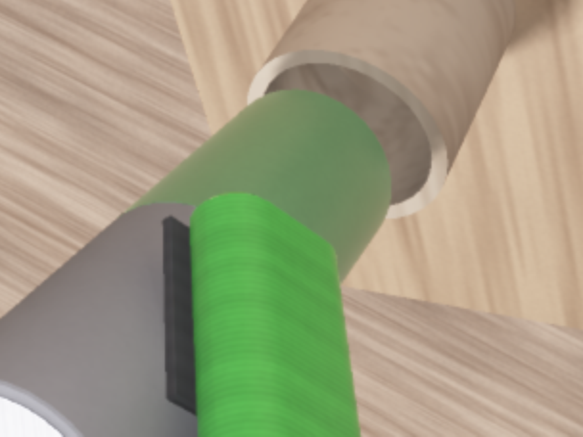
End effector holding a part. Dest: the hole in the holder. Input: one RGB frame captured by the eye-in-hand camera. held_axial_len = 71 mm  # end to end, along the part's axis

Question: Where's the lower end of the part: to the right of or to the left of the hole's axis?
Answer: left
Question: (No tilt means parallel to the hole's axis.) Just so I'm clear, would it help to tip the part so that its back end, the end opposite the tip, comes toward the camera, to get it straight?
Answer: No
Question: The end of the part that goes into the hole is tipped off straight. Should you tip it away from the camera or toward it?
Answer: toward
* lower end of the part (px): (305, 173)
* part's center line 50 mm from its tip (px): (120, 380)
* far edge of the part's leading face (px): (264, 239)
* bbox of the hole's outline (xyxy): [261, 62, 431, 207]
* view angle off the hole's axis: 46.5°
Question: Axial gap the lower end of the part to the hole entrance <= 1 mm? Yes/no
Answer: no
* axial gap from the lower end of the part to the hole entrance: 9 mm
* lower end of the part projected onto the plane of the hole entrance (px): (333, 125)
